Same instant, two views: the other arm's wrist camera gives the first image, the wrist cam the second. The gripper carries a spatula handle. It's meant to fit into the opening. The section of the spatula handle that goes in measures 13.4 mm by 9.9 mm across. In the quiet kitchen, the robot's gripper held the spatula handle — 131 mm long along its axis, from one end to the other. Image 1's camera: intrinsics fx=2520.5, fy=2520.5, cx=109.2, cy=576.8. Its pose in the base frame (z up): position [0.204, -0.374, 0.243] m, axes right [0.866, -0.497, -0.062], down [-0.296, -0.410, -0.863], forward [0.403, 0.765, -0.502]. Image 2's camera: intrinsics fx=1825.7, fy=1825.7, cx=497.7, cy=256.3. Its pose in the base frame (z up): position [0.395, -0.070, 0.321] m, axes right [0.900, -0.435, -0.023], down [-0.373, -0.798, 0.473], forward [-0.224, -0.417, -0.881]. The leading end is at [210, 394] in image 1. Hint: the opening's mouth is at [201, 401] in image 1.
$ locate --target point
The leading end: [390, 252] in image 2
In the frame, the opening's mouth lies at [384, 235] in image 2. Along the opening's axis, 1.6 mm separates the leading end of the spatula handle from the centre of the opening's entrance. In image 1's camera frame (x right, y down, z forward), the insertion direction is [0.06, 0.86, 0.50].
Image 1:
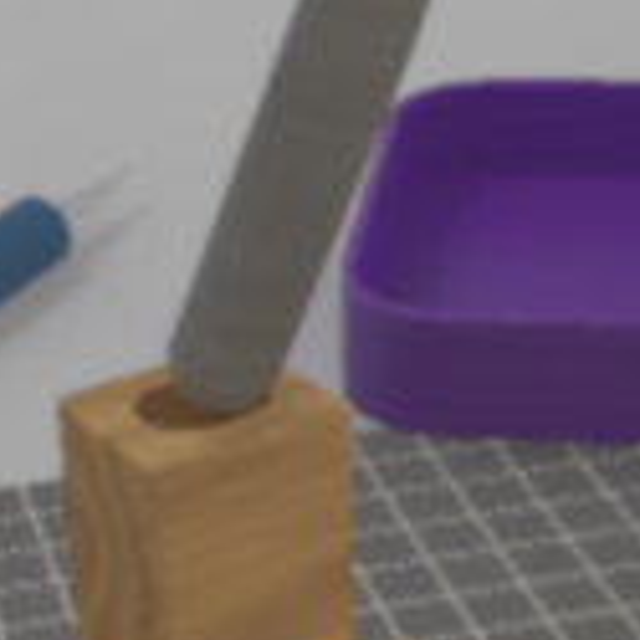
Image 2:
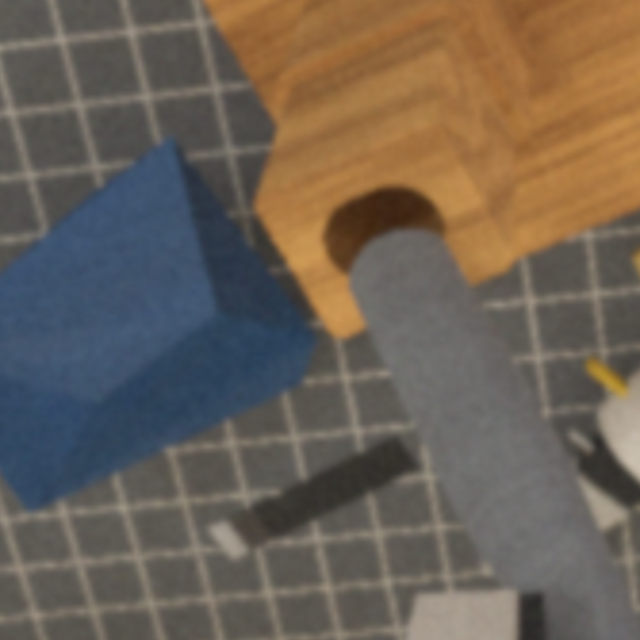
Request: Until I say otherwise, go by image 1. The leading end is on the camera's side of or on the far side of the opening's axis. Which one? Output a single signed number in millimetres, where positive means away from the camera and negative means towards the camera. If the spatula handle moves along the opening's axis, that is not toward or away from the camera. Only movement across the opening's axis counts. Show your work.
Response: Image 1: leading end at [210, 394], opening at [201, 401]
Image 2: leading end at [390, 252], opening at [384, 235]
Let g be the gap along the axis, d the offset away from image 1's camera, and s the offset to the right in image 1
s ≈ 1.0 mm
In image 1 it looks 0.7 mm out along the axis: 0.9 g + 0.44 d = 0.7
In image 2 it looks 2.0 mm out along the axis: 0.47 g - 0.88 d - 0.08 s = 2.0
Solving: g = 1.5 mm, d = -1.5 mm
Final answer: -1.5
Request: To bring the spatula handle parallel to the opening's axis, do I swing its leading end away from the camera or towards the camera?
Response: towards
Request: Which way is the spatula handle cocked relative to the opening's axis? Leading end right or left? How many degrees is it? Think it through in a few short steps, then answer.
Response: Leading end at [210, 394]
30 mm back along its center line: [303, 158]
If it were straight, that would be at [198, 136]
The difference has a component of 103.6 px right
At about 9.62 px/mm, that's 103.6 / 9.62 = 10.8 mm
Its back end leans asin(10.8 / 30) = 21° that way, so its leading end points left
Final answer: 21° left
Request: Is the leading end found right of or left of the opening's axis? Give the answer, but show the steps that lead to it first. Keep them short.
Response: Leading end at [210, 394], opening at [201, 401]
Gap along the axis ≈ 1.6 mm
Pushed straight in, it lands at [211, 407]
Its miss has a component of 9.2 px right
Scale that way ≈ 9.02 px/mm
Offset = 9.2 / 9.02 = 1.0 mm
Final answer: right
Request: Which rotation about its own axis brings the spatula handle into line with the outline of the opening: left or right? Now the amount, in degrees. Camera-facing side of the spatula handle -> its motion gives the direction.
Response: 9° right
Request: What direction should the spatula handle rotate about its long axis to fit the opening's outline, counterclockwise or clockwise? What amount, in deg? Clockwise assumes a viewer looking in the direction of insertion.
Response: 9° counterclockwise
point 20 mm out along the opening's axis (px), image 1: [193, 234]
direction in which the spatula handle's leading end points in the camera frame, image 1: [-0.30, 0.78, 0.55]
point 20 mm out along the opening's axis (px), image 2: [370, 315]
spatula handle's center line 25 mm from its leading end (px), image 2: [452, 370]
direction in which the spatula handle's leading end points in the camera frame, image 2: [-0.33, -0.54, 0.77]
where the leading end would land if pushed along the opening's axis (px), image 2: [391, 246]
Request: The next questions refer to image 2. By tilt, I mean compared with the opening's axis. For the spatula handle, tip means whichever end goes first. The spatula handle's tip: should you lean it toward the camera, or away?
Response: away
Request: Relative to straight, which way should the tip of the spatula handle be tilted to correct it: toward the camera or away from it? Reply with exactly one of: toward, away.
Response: away
